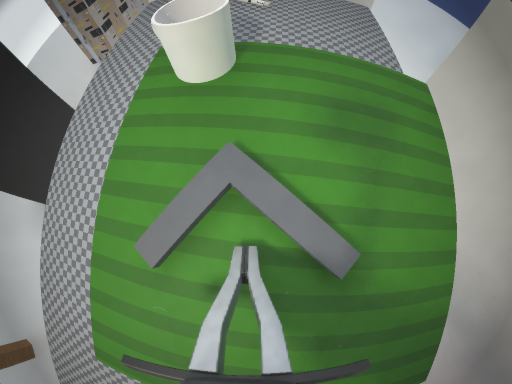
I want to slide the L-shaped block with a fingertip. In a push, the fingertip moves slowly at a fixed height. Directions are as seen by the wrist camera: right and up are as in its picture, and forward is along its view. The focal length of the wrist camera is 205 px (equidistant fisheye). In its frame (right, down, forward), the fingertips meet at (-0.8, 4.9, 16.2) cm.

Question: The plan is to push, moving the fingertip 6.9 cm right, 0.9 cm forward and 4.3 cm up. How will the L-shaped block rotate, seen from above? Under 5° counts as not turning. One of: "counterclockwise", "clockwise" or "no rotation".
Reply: counterclockwise

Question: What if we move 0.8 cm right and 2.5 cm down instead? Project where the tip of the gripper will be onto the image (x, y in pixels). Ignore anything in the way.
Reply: (255, 280)

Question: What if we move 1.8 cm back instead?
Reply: (244, 259)

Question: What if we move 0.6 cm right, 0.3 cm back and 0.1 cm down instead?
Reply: (253, 254)
